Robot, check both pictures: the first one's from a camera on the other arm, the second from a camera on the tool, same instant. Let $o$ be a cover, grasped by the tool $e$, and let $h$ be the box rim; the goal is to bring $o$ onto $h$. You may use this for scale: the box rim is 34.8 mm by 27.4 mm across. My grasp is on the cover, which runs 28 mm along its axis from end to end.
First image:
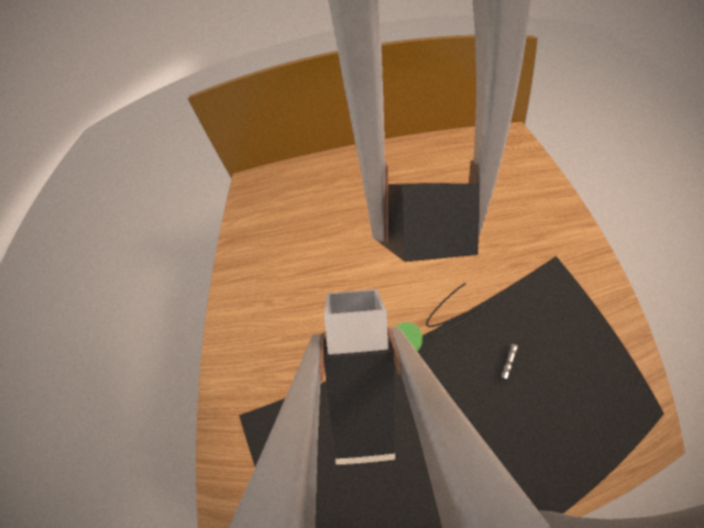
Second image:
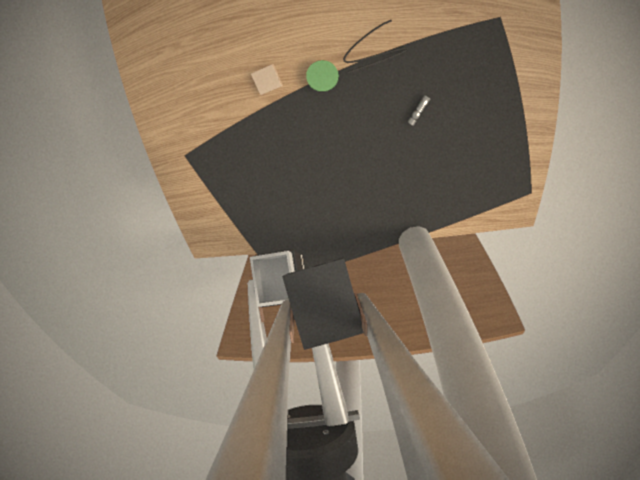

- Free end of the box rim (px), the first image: (353, 301)
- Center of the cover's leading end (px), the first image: (424, 248)
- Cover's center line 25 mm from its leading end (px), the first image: (423, 190)
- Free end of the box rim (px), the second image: (272, 279)
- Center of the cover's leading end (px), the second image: (322, 297)
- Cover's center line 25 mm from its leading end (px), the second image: (323, 304)
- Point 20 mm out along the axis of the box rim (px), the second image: (267, 279)
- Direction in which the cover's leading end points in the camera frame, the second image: [0.01, 0.10, 1.00]
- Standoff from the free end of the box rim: 26 mm
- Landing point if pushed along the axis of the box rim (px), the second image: (322, 294)
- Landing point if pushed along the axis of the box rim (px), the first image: (425, 305)
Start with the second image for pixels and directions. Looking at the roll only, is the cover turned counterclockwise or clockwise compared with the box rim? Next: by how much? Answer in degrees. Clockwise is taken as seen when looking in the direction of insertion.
Counterclockwise, 7°
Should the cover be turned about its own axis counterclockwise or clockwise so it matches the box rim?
Clockwise
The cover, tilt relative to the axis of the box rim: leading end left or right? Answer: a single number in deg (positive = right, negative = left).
-2
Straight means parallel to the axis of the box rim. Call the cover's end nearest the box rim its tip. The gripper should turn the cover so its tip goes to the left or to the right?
So the tip goes to the right.
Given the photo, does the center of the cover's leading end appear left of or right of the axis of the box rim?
Right
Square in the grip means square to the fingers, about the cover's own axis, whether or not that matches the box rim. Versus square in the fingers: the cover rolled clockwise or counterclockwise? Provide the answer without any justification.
Counterclockwise
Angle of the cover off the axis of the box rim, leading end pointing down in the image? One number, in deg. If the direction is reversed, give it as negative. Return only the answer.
-3
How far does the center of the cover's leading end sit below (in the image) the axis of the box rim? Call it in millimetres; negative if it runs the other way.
+10
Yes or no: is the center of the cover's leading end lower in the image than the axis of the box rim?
Yes
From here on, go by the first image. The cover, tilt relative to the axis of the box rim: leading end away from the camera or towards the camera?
Away
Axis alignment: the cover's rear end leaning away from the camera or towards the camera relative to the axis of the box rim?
Towards
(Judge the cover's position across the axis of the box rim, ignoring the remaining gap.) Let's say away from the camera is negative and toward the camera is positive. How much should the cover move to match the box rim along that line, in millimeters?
-11 mm
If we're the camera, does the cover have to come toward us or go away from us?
away from us
